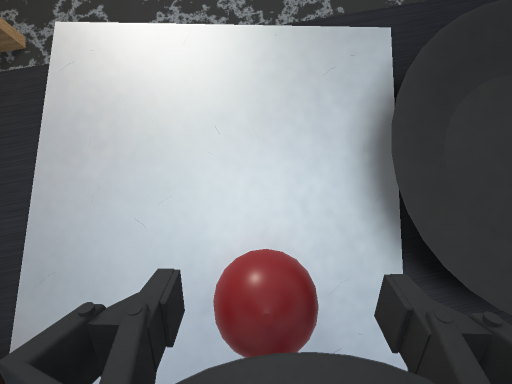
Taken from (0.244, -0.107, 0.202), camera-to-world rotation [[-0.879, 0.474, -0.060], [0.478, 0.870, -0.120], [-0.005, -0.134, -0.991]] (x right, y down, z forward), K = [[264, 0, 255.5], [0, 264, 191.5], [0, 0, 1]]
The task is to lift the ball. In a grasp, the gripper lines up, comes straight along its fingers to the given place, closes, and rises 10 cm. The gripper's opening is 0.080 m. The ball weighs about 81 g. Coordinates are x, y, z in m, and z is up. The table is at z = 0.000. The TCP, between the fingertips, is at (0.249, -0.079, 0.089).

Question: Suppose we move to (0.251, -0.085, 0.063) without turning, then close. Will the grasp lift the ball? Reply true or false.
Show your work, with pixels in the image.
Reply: Open fingertips: (188, 269) and (344, 272)
Their height above the table: 0.063 m
Way in: clear.
The fingers overlap it by 0.005 m from their tips.
They meet a corner or a slope.
That's too steep for friction to hold.
Answer: false

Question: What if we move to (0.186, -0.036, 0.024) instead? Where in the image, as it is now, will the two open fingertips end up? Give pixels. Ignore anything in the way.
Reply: (326, 279) and (449, 281)

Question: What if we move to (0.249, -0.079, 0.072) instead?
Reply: (193, 281) and (361, 285)
